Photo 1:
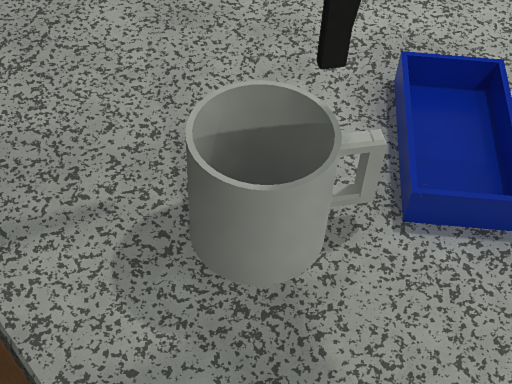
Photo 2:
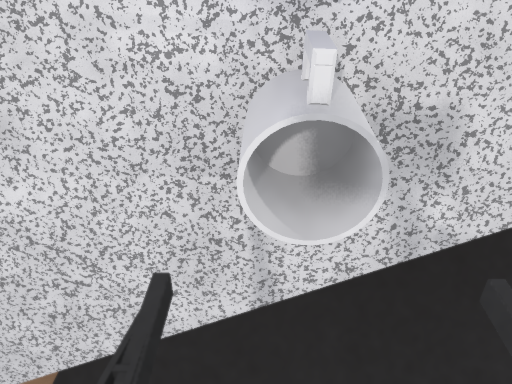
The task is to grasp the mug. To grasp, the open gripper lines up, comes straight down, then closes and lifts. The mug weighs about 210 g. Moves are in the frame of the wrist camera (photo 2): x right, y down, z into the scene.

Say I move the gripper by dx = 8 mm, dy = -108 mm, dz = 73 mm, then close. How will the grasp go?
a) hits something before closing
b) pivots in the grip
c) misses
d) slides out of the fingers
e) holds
e

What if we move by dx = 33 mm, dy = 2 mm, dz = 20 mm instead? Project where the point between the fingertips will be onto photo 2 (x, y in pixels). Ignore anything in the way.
[399, 280]

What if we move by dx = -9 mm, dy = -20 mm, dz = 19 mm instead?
[293, 223]

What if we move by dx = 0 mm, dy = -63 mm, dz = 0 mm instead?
[325, 103]

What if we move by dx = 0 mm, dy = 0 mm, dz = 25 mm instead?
[315, 272]

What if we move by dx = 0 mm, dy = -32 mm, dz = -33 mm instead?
[347, 193]

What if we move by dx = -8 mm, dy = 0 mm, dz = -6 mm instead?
[304, 290]

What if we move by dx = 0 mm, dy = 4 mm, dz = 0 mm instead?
[325, 296]

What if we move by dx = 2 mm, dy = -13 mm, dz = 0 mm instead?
[331, 249]
